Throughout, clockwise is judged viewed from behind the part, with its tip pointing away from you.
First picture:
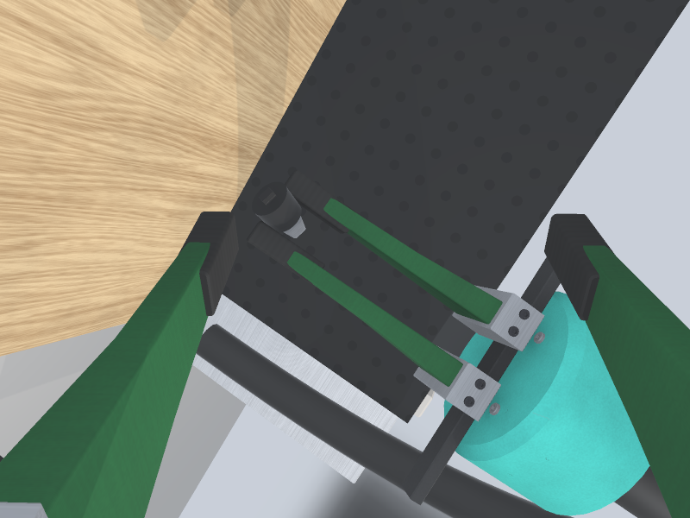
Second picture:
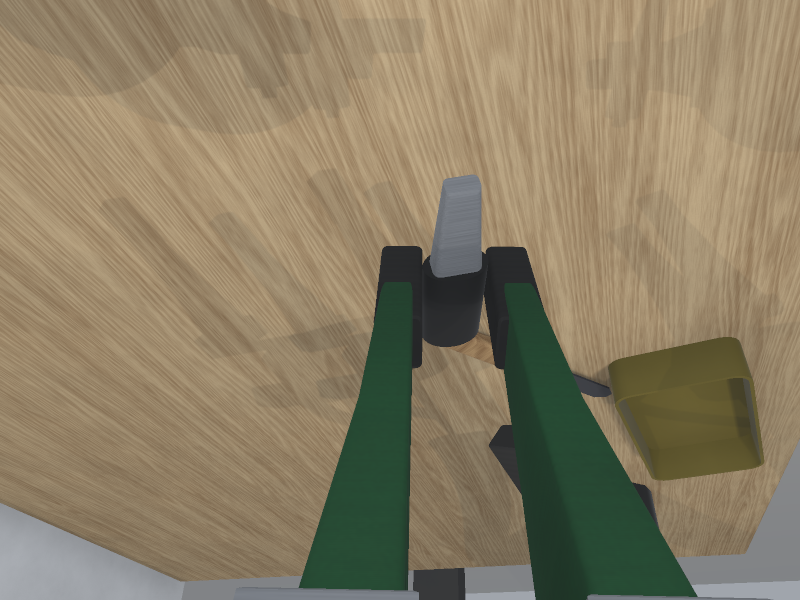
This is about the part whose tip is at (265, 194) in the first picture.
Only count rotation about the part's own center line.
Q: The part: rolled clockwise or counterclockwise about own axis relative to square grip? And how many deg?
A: counterclockwise, 13°
